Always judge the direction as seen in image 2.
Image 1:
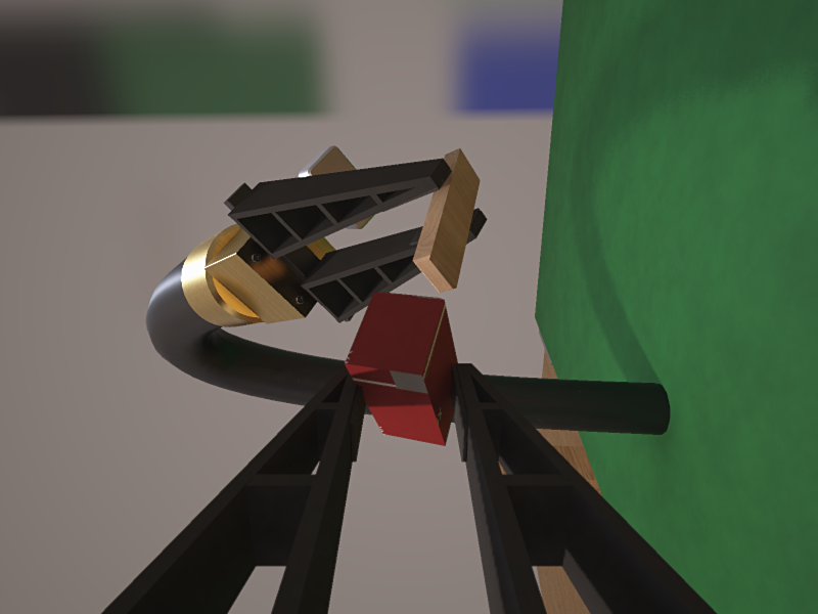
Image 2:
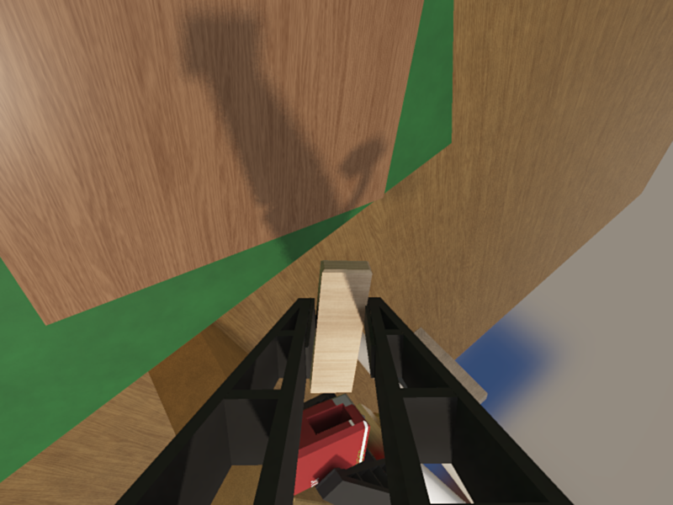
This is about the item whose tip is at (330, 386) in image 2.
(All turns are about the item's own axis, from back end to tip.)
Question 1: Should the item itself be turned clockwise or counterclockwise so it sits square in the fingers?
Clockwise
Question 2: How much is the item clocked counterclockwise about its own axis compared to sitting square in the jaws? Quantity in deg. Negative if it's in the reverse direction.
6.3
